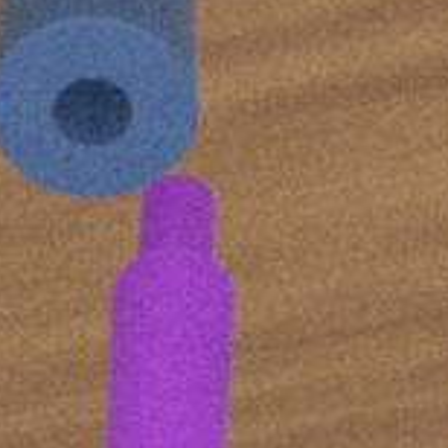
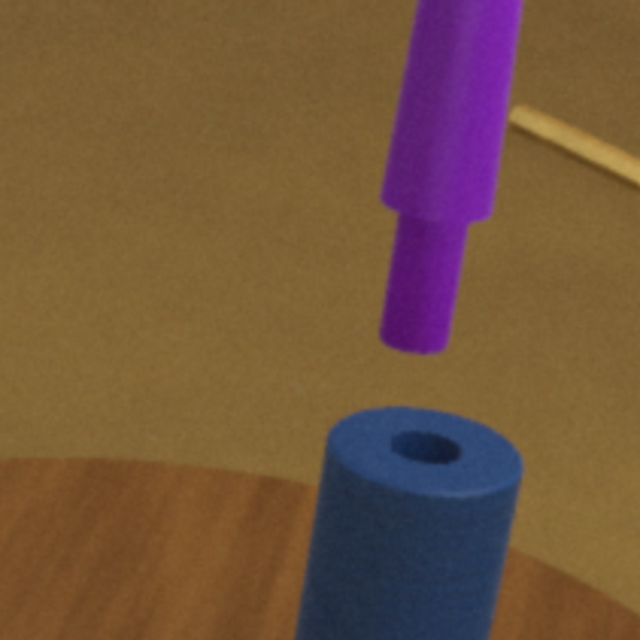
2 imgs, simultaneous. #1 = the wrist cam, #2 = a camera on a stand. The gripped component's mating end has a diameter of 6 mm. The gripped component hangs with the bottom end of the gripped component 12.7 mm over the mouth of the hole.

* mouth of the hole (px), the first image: [92, 112]
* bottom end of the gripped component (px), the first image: [179, 203]
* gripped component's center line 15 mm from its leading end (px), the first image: [172, 320]
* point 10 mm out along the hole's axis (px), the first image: [89, 178]
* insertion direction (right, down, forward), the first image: [-0.02, -0.60, 0.80]
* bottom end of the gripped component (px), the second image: [412, 341]
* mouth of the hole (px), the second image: [425, 447]
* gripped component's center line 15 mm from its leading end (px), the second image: [440, 174]
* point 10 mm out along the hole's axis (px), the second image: [444, 346]
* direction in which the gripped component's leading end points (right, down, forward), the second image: [-0.09, 0.87, 0.48]
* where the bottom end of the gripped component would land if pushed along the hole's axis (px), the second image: [389, 473]
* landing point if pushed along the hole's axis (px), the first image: [177, 118]
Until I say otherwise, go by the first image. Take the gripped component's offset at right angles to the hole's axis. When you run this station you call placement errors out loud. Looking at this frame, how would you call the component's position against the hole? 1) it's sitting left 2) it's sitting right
2
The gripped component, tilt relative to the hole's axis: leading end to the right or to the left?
right
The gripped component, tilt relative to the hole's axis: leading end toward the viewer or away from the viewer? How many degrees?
toward, 1°
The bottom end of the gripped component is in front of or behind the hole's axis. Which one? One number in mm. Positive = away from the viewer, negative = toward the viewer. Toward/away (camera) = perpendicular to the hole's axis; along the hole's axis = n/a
1
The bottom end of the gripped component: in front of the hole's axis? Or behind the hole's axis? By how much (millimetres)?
behind, 1 mm
